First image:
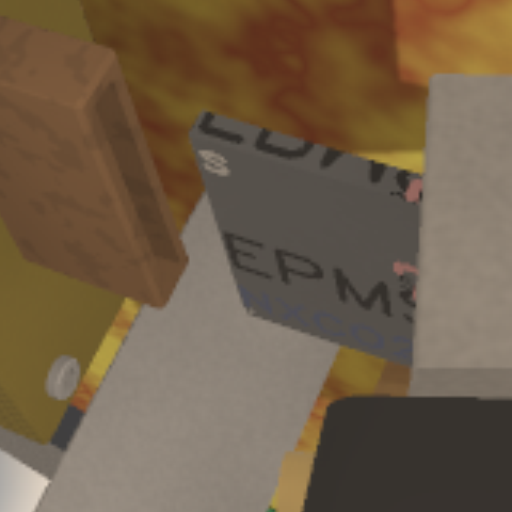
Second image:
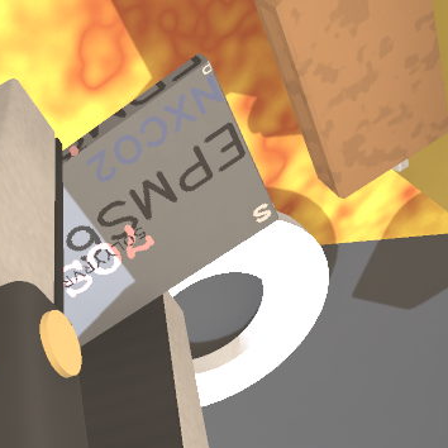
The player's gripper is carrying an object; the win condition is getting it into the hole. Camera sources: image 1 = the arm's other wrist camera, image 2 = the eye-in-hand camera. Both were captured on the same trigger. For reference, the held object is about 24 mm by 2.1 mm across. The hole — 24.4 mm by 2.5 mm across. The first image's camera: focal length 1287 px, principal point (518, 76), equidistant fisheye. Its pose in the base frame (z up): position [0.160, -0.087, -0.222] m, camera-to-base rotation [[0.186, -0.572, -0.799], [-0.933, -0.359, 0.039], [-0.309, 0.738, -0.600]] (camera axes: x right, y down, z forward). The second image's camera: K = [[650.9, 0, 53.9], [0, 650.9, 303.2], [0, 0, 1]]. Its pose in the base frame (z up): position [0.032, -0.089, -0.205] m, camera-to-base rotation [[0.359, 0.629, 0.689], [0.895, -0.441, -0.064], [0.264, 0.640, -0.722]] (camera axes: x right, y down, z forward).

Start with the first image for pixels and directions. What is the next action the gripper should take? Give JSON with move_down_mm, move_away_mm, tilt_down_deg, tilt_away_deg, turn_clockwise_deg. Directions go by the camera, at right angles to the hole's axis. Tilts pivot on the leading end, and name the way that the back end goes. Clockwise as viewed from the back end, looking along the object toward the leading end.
{"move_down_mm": 0.0, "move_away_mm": 0.0, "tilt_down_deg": 0, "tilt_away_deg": 0, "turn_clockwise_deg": 0}
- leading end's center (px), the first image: (223, 221)
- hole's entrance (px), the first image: (142, 194)
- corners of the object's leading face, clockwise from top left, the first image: (200, 109), (254, 291), (243, 312), (186, 134)
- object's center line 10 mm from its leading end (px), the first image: (350, 262)
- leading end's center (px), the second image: (244, 143)
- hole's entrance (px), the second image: (299, 106)
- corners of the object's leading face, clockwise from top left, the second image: (200, 52), (209, 60), (279, 218), (271, 209)
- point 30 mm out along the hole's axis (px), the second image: (69, 262)
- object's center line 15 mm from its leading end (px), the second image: (128, 222)
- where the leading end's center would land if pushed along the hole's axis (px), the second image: (300, 106)
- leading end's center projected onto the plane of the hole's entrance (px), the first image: (142, 194)
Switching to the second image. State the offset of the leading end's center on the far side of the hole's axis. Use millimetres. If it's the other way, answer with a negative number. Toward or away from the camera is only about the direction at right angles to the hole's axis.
0.0
